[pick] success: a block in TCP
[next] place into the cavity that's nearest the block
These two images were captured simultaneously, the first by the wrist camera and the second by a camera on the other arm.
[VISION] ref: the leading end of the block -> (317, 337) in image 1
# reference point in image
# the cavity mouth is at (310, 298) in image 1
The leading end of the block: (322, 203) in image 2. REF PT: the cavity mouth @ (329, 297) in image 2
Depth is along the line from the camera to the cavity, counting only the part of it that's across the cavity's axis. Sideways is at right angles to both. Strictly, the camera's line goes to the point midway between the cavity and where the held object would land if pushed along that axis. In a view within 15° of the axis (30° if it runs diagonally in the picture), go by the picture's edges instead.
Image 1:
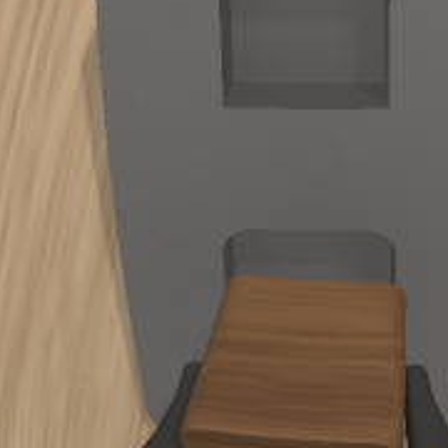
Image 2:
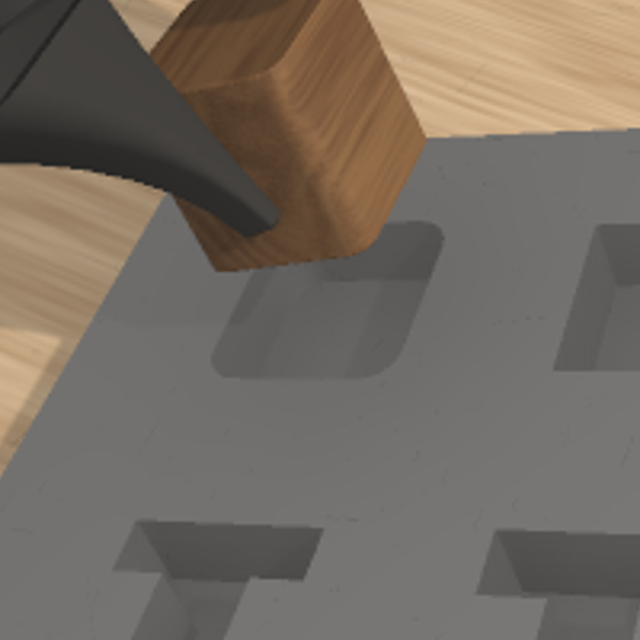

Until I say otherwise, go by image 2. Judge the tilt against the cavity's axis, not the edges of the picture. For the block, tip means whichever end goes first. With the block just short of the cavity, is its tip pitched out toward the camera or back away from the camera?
Out toward the camera

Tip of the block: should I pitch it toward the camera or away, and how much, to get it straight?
Away, 8°

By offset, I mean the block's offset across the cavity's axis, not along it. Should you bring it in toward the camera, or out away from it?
Out away from it

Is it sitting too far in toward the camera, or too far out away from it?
Too far in toward the camera
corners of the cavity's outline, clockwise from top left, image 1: (220, 227), (397, 229), (393, 358), (231, 356)
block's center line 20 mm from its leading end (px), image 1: (303, 425)
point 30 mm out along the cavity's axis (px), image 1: (305, 397)
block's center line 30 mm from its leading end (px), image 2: (239, 45)
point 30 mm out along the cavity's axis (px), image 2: (265, 161)
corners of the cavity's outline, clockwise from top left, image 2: (275, 225), (452, 220), (390, 379), (199, 378)
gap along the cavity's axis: 0.0228 m
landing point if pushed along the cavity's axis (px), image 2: (369, 306)
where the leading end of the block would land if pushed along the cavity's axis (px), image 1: (320, 267)

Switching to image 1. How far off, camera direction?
8.2 mm too close to the camera.
